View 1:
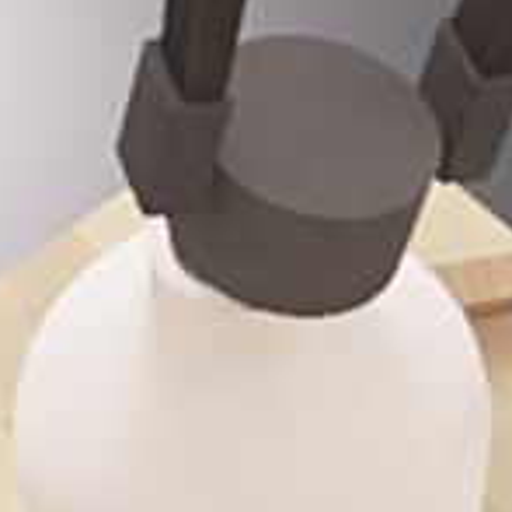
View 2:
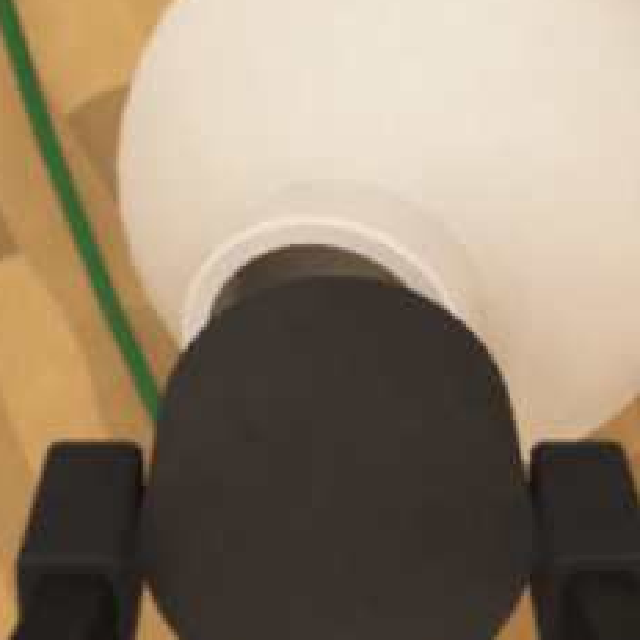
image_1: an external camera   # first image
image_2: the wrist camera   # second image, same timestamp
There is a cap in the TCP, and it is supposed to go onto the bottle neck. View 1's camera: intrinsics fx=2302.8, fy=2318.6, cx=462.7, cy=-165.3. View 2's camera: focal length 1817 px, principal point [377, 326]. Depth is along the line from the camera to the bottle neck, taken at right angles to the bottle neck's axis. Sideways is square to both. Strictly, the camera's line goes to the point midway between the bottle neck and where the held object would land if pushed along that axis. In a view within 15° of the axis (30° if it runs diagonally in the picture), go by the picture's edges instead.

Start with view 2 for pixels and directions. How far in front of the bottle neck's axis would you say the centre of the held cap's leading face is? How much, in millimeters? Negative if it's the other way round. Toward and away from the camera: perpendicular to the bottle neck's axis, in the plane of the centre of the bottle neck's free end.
-4.1
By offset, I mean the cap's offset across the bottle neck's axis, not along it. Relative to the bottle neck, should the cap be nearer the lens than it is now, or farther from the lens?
Nearer
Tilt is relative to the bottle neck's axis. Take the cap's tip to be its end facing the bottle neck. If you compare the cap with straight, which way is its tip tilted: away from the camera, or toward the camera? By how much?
Away from the camera, 7 degrees
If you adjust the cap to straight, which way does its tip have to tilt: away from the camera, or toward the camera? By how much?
Toward the camera, 7 degrees
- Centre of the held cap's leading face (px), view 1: [284, 223]
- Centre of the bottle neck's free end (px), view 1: [252, 229]
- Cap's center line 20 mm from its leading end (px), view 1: [315, 131]
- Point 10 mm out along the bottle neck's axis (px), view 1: [252, 188]
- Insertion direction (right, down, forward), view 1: [-0.05, 0.74, 0.67]
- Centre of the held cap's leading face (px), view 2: [336, 437]
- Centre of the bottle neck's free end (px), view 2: [322, 356]
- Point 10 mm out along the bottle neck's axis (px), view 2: [299, 397]
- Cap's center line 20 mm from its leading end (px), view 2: [337, 534]
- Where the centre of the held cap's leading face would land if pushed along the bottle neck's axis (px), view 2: [351, 407]
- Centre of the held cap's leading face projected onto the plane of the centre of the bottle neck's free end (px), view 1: [284, 251]
